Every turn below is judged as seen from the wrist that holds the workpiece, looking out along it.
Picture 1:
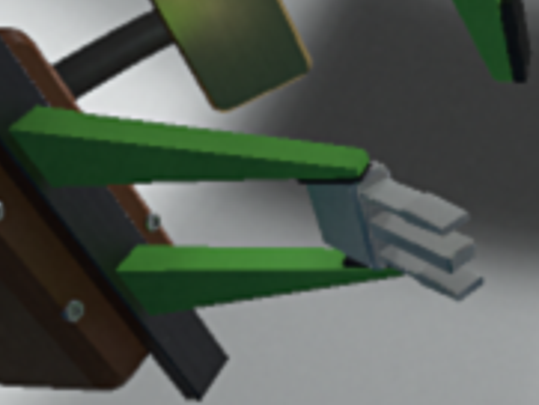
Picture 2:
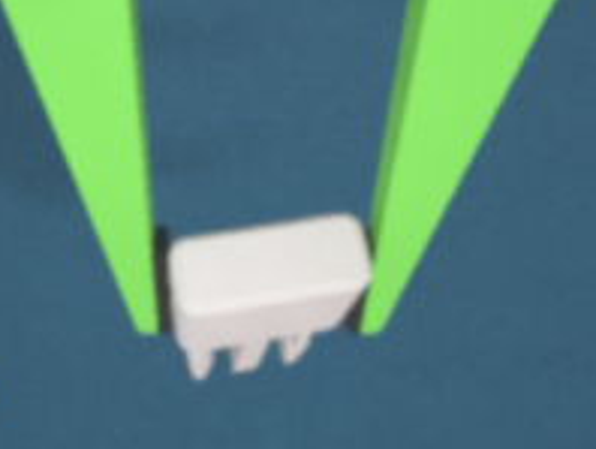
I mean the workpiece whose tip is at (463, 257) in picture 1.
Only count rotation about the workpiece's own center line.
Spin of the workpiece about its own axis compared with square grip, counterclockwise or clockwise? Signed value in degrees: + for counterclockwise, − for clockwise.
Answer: 11
